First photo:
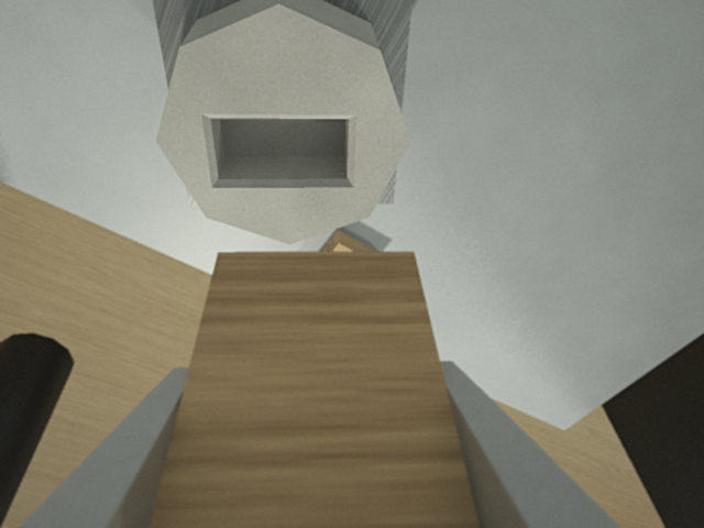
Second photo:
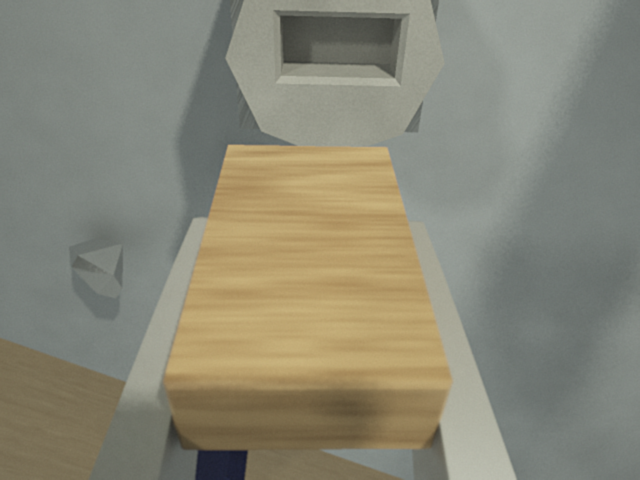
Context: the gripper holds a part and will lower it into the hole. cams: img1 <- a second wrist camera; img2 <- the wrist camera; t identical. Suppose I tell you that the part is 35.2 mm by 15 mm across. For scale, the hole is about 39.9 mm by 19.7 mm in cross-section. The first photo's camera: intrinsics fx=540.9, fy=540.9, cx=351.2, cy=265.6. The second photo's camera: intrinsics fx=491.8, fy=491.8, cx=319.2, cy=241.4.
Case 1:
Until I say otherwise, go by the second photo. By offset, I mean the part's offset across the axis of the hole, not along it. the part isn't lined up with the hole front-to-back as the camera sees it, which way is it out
back, away from the camera
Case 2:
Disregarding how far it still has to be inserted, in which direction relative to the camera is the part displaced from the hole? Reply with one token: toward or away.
away
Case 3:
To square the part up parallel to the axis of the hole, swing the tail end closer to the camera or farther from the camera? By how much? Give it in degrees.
0°
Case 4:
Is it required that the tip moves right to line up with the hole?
Yes
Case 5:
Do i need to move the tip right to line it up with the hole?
Yes
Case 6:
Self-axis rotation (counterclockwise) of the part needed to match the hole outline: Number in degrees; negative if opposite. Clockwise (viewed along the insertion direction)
0
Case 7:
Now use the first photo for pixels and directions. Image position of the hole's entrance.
(281, 152)
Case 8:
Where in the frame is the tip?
(317, 281)
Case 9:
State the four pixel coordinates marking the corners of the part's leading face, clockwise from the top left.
(222, 252), (409, 251), (403, 307), (230, 309)
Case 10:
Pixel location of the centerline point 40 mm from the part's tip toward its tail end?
(316, 475)
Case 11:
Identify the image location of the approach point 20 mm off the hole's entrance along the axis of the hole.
(278, 186)
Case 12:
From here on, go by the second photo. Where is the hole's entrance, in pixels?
(339, 49)
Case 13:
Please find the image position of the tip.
(307, 174)
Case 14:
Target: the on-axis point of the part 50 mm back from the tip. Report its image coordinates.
(308, 340)
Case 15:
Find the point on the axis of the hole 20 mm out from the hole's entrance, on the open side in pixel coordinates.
(342, 69)
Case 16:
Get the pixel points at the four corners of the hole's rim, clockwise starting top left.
(279, 16), (402, 20), (395, 80), (280, 77)
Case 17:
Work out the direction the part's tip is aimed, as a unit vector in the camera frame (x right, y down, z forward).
[-0.02, -0.61, 0.79]
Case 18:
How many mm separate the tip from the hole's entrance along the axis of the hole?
69.9 mm
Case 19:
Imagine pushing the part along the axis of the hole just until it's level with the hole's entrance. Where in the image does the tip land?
(310, 72)
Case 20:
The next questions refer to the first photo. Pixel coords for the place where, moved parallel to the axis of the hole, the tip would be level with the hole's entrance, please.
(314, 128)
